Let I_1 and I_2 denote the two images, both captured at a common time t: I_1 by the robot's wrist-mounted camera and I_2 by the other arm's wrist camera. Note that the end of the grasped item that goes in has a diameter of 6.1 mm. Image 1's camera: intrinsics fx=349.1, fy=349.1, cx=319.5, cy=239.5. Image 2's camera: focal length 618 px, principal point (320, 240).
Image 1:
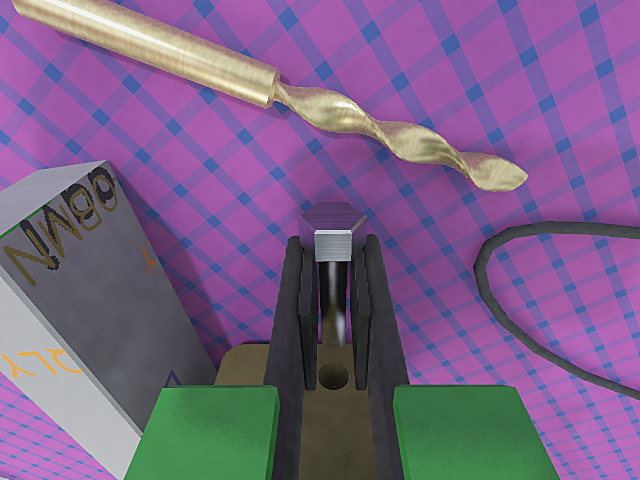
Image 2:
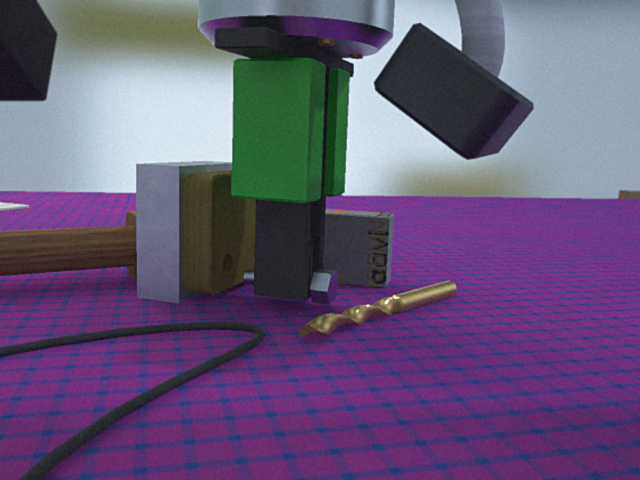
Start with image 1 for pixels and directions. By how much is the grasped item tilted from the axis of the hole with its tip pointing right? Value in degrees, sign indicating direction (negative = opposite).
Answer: -1
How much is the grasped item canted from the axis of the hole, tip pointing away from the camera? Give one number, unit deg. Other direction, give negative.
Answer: 0
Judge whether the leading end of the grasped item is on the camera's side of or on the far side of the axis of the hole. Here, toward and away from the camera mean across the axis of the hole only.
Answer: Far side
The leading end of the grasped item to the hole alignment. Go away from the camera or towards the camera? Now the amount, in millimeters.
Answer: Towards, 4 mm
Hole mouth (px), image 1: (333, 375)
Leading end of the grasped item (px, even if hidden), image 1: (333, 340)
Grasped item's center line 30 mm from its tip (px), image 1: (332, 244)
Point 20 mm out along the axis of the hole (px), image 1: (332, 321)
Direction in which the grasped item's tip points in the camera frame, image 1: [0.02, 0.83, 0.56]
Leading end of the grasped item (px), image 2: (246, 276)
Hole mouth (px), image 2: (227, 263)
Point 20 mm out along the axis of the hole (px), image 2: (273, 269)
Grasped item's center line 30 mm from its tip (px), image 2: (316, 285)
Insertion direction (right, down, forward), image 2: [-0.94, -0.09, 0.34]
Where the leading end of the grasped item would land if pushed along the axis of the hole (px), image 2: (227, 274)
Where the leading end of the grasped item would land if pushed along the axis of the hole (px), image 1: (333, 361)
